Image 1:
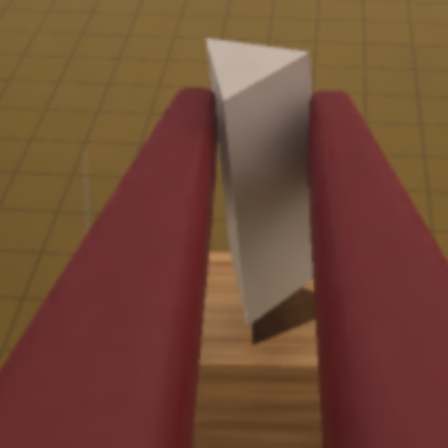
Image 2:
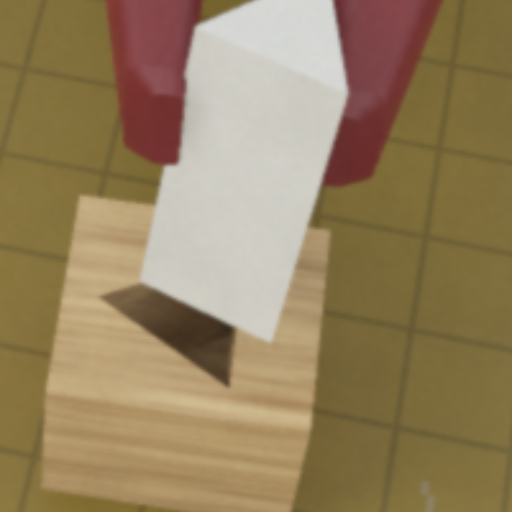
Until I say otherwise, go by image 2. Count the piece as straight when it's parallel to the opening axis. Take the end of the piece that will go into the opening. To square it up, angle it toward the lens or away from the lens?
Away from the lens
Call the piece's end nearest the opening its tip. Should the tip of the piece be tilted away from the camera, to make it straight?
Yes
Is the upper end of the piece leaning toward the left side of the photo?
No
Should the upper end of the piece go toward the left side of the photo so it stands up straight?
Yes
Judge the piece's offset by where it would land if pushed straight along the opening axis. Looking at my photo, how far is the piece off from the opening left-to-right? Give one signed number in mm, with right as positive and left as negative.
+2.3 mm
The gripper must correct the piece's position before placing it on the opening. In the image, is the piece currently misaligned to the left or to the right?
To the right
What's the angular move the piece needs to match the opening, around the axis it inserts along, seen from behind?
11 degrees clockwise
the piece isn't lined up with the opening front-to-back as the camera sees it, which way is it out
back, away from the camera
